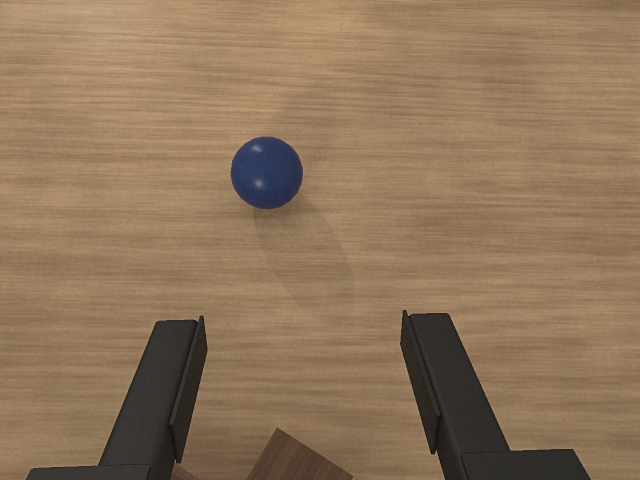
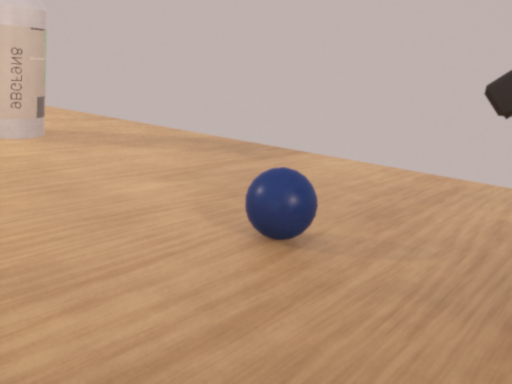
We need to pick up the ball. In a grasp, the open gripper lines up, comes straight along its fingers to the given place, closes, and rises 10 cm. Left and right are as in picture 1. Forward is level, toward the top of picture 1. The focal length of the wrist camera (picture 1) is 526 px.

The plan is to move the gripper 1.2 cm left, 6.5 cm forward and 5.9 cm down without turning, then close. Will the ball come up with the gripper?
No.

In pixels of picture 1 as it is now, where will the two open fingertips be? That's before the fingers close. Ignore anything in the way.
(214, 215) and (341, 212)

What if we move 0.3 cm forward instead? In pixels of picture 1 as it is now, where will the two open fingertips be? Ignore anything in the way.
(206, 321) and (400, 316)

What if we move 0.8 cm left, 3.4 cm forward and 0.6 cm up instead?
(186, 212) and (371, 208)
